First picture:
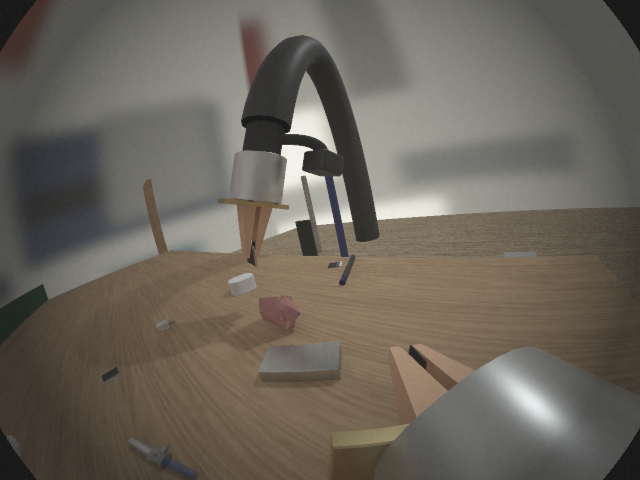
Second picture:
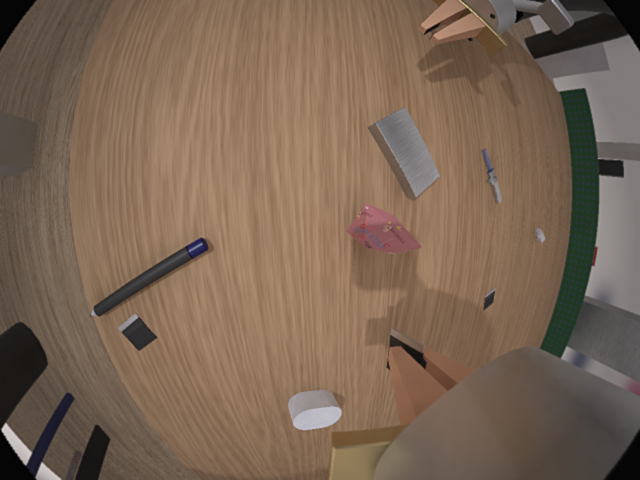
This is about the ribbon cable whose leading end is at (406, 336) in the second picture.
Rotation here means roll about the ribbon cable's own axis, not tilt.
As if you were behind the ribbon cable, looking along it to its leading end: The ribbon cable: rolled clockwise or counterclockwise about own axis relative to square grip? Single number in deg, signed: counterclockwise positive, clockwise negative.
-17
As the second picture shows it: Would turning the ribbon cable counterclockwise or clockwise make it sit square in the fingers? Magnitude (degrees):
clockwise, 17°
